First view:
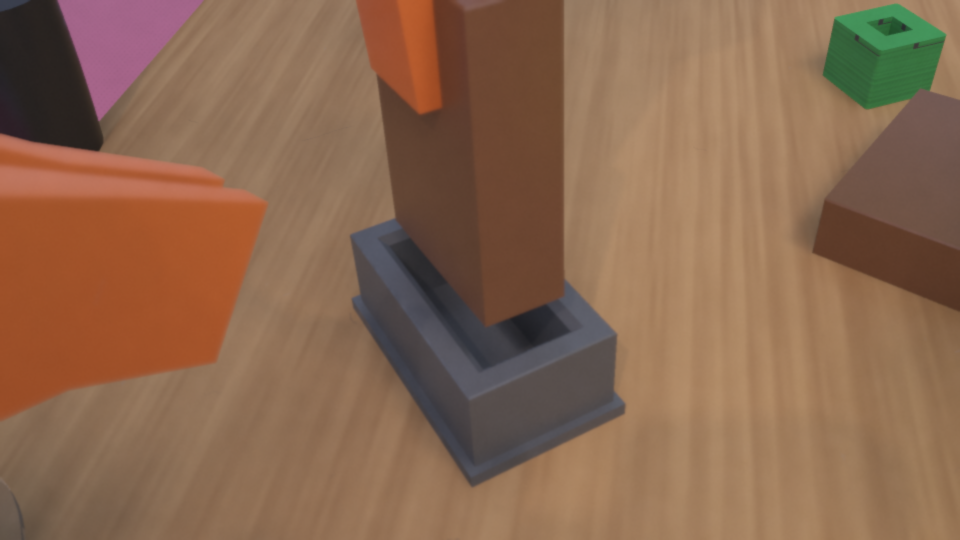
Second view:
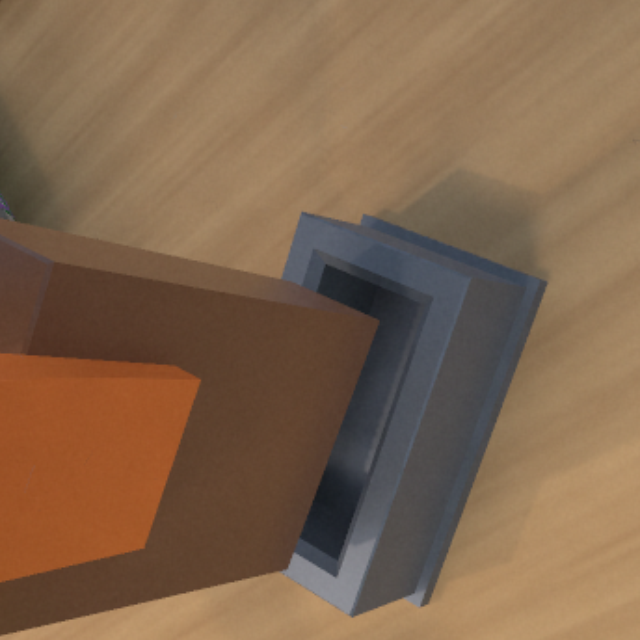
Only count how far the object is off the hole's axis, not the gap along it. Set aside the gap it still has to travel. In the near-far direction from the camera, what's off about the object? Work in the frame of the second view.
It's too far from the camera.
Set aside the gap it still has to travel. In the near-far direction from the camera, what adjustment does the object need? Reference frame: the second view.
Move it nearer the camera.
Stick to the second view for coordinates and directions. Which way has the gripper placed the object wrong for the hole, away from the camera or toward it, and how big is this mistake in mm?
Away from the camera, 1.3 mm.
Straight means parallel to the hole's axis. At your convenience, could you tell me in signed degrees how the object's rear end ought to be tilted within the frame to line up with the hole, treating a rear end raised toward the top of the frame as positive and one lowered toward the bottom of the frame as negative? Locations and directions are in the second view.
-2.2°
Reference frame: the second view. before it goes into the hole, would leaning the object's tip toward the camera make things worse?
no
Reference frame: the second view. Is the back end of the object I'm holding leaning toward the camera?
Yes.
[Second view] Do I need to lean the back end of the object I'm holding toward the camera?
No.
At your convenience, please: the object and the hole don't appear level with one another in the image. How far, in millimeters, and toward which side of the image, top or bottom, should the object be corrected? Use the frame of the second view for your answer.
Toward the top, 1.7 mm
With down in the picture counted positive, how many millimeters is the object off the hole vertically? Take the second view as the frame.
1.7 mm
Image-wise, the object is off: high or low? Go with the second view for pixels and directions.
Low
